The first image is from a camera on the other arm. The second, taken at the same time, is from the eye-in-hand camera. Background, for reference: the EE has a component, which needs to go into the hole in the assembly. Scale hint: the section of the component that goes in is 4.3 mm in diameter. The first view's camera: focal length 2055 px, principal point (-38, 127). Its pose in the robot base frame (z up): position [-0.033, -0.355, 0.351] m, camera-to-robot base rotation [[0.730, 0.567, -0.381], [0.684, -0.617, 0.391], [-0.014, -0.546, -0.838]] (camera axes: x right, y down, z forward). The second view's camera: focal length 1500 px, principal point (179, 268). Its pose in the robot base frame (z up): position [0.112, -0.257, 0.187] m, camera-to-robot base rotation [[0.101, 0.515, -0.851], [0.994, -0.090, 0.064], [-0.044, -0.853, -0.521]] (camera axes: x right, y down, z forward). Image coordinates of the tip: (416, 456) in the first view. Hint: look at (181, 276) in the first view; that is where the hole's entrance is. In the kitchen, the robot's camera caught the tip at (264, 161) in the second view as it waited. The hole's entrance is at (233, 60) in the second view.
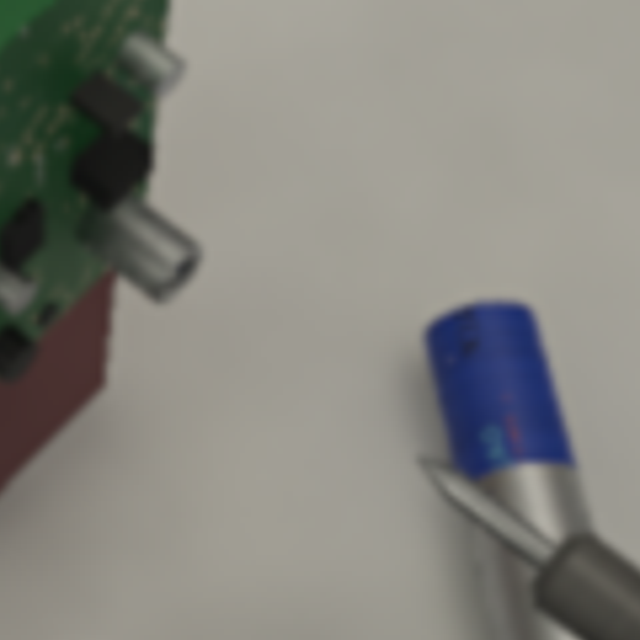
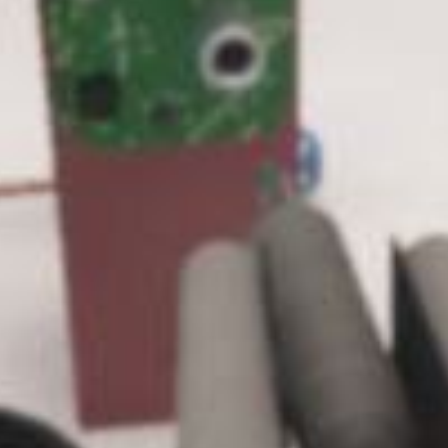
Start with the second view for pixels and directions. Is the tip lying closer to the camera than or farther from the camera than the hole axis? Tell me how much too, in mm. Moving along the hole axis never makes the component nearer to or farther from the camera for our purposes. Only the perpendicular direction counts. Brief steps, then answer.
The second view: tip at (264, 161), hole at (233, 60)
The first view: tip at (416, 456), hole at (181, 276)
Let g be the gap along the axis, d the offset away from the second view's camera, and s the offset to the right in the second view
s ≈ -0.4 mm
In the second view it looks 14.4 mm out along the axis: 0.42 g + 0.91 d = 14.4
In the first view it looks 39.9 mm out along the axis: 0.97 g + 0.26 d + 0.05 s = 39.9
Solving: g = 42.1 mm, d = -3.6 mm
Answer: Closer, 3.6 mm

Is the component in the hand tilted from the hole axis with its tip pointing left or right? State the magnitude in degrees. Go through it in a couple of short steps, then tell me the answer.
Tip at (264, 161)
50 mm back along its center line: (333, 370)
If it were straight, that would be at (333, 370)
The difference has a component of 0.0 px right
At about 9.23 px/mm, that's 0.0 / 9.23 = 0.0 mm
Its tail end leans asin(0.0 / 50) = 0° that way
Answer: 0°
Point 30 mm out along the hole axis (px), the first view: (347, 404)
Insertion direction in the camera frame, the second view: [-0.10, -0.51, 0.85]
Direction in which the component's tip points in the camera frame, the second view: [-0.10, -0.51, 0.85]
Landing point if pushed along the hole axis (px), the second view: (225, 42)
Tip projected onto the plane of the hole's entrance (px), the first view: (177, 271)

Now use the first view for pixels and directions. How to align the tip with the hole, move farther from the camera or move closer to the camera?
Farther

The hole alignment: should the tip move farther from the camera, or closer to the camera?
Farther
